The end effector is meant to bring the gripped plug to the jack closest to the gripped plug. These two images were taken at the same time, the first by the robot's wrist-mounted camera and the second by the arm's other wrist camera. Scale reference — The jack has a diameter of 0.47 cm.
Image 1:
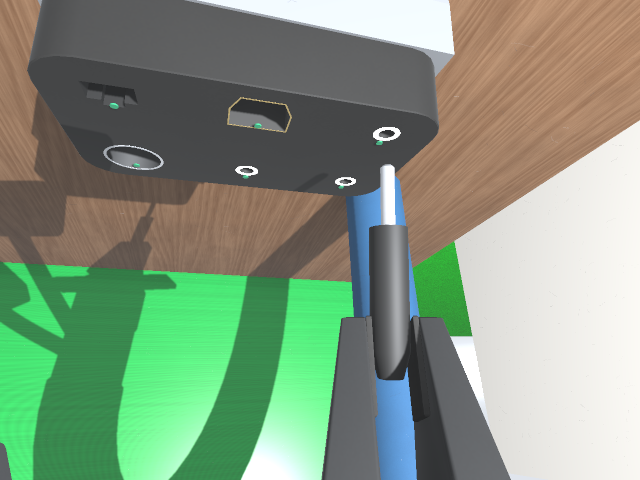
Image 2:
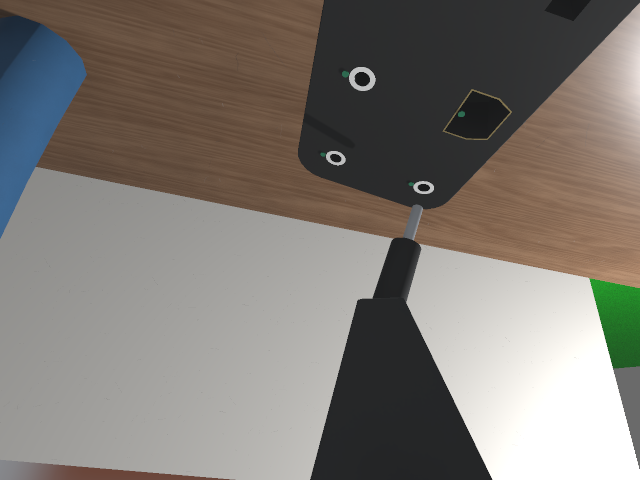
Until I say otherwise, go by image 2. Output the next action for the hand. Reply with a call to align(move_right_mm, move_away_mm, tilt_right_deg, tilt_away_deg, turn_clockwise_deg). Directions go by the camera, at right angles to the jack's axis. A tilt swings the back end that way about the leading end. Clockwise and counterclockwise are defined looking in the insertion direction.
align(1.0, 0.1, 6, 1, 0)
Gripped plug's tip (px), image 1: [387, 165]
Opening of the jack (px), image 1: [386, 134]
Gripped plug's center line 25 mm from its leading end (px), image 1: [388, 252]
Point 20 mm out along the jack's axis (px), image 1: [389, 199]
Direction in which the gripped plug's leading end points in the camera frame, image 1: [0.01, -0.99, 0.14]
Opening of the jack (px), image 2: [423, 187]
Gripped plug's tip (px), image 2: [418, 206]
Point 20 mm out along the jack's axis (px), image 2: [417, 230]
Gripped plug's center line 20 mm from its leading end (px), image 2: [404, 250]
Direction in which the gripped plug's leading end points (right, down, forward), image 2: [0.37, -0.82, 0.44]
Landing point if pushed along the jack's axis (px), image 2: [421, 187]
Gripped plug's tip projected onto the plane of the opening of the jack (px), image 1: [385, 135]
